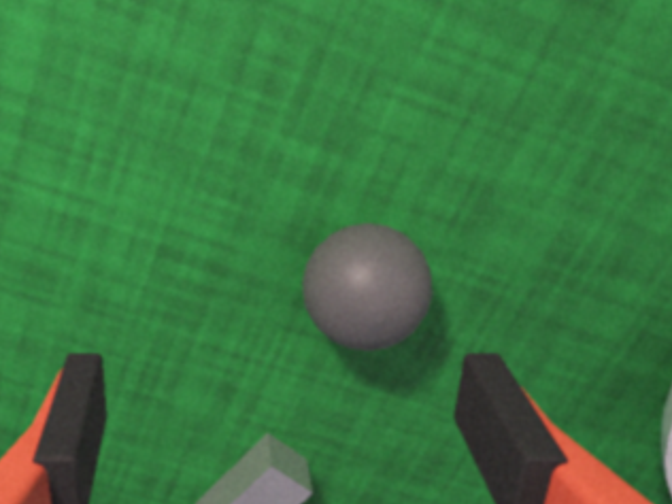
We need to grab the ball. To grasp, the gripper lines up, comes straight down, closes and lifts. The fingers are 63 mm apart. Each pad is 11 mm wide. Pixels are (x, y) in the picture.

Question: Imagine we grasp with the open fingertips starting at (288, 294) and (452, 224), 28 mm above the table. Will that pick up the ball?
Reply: Yes
